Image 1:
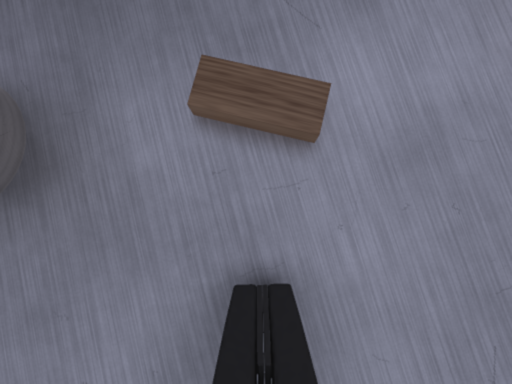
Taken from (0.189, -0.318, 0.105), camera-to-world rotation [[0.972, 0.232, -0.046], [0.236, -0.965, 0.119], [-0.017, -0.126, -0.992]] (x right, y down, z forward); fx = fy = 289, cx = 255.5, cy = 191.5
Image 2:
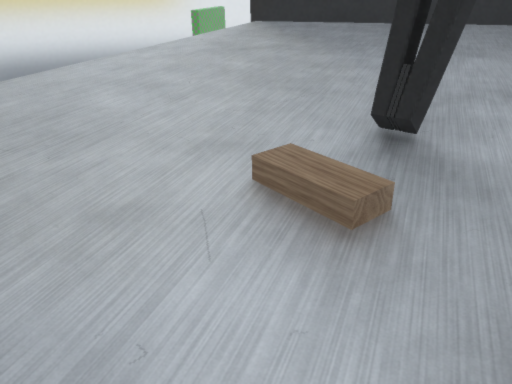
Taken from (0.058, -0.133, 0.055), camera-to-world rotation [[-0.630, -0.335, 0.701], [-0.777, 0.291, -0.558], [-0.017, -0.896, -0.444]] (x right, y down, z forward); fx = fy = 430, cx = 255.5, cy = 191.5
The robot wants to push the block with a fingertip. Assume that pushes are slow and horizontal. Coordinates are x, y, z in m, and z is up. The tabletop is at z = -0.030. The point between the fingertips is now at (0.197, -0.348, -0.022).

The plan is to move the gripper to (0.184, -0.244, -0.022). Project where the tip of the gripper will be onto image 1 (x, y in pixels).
(288, 72)

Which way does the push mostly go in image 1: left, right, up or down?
up

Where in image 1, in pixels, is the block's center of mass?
(259, 99)

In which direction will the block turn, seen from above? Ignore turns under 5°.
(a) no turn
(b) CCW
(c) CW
b

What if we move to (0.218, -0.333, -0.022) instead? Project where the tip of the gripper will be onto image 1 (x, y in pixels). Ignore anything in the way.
(319, 280)
